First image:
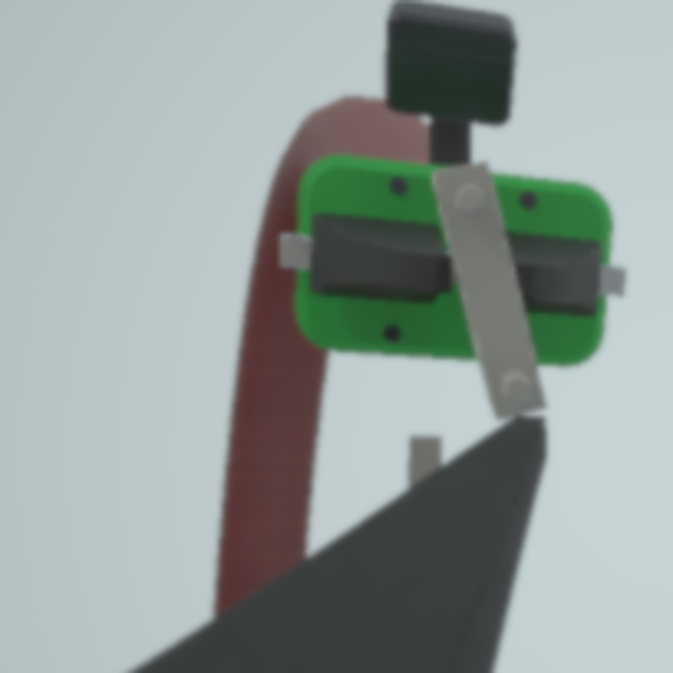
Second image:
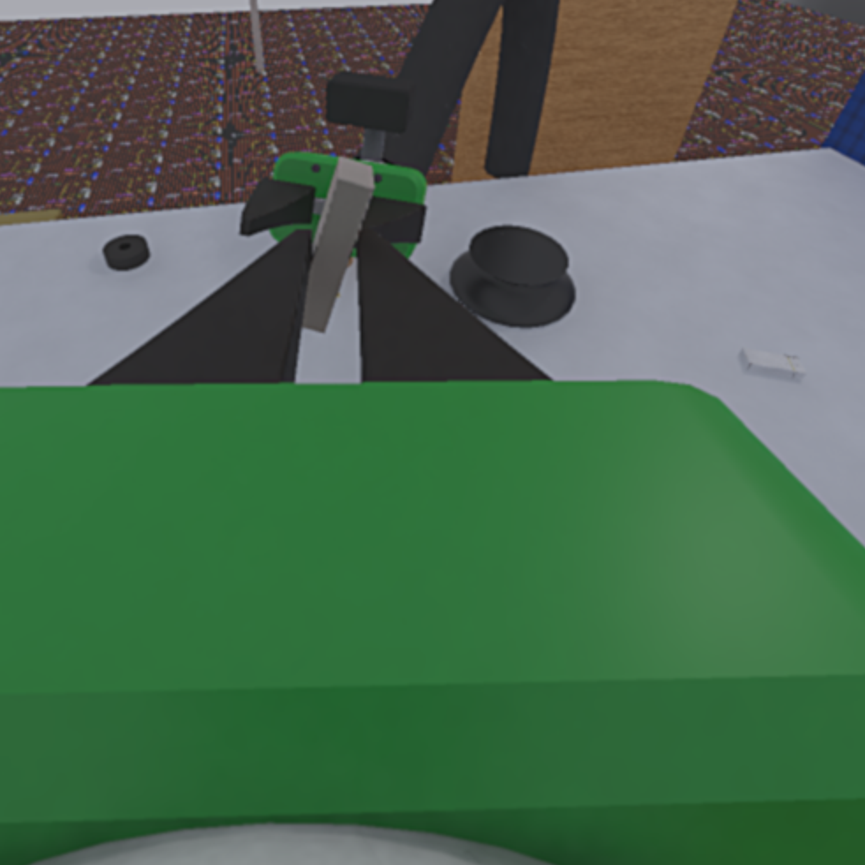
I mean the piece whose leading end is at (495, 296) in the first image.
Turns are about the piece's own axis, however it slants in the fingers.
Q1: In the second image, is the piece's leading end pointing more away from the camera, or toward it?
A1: Away
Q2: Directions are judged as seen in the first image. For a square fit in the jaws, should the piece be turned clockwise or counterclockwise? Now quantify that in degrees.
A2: 17° clockwise
